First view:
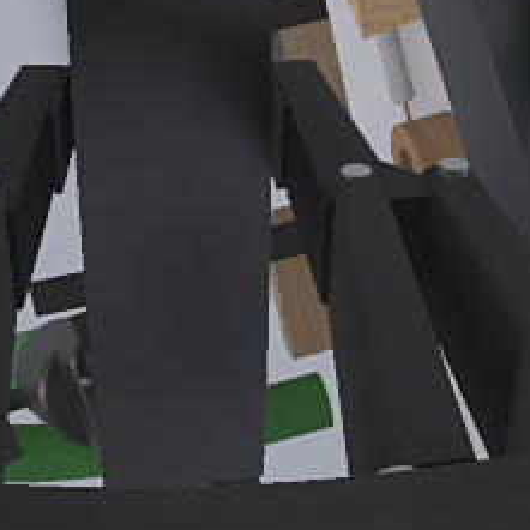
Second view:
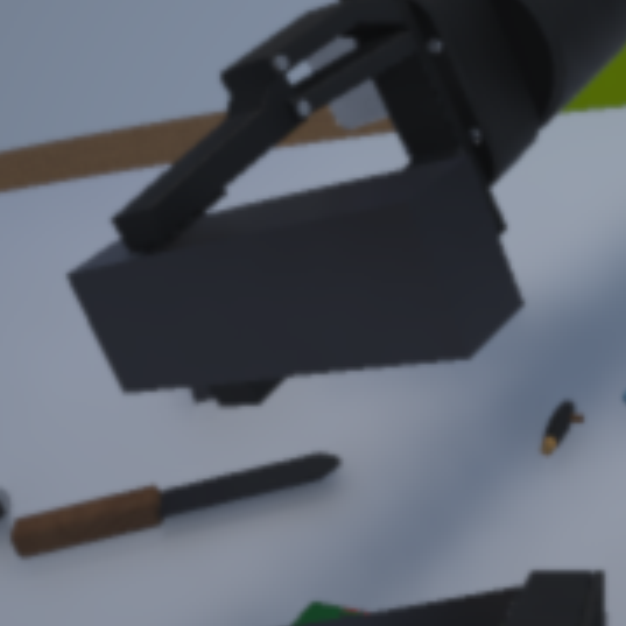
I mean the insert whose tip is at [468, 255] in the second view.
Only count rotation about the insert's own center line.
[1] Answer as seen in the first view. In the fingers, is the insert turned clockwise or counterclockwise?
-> counterclockwise

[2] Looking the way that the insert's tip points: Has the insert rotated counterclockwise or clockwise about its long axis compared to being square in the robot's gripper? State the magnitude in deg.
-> 6° counterclockwise

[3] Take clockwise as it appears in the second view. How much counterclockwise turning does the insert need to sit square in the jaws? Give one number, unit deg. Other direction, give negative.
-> 6

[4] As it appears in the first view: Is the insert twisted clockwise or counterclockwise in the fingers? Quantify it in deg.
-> 6° counterclockwise
